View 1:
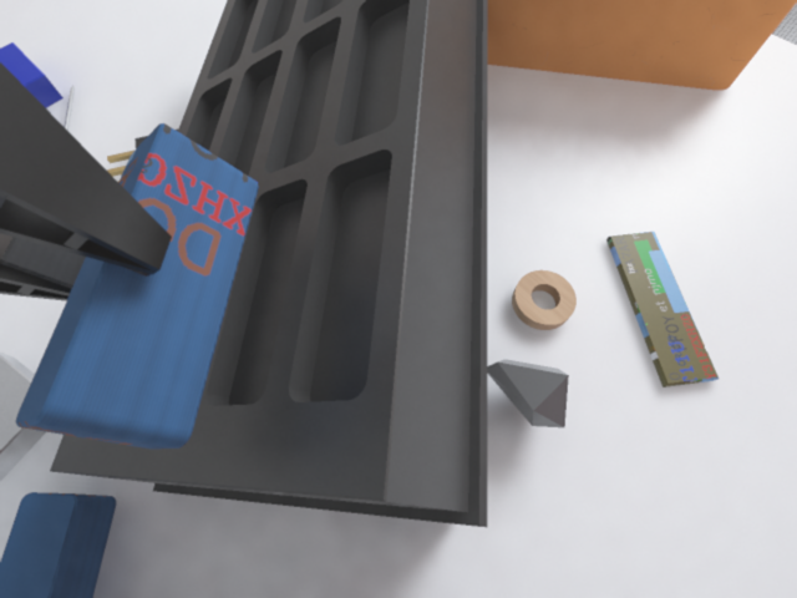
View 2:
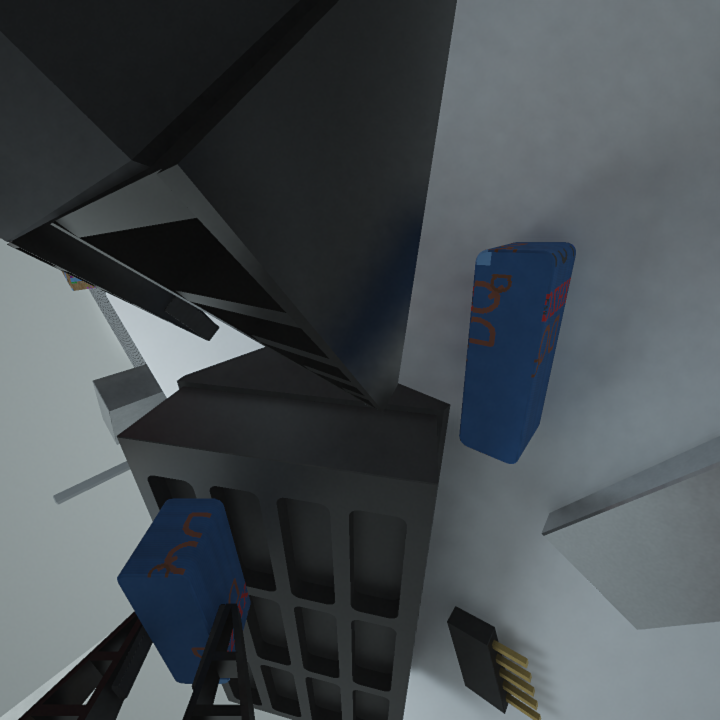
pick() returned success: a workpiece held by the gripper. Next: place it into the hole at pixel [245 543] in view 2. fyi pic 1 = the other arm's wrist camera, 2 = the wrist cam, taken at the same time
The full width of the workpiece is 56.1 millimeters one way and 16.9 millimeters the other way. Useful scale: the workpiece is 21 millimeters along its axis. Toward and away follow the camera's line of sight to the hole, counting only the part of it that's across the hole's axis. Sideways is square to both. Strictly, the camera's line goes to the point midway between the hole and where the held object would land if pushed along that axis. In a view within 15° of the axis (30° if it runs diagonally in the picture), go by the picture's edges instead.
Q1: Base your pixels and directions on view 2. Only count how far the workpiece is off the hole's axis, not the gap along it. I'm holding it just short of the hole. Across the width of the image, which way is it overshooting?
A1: To the left.

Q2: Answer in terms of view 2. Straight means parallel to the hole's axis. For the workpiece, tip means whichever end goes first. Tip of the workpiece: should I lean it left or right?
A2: Right.

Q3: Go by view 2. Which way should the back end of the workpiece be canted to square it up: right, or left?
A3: It should be canted left.

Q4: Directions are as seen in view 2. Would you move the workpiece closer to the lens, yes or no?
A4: No
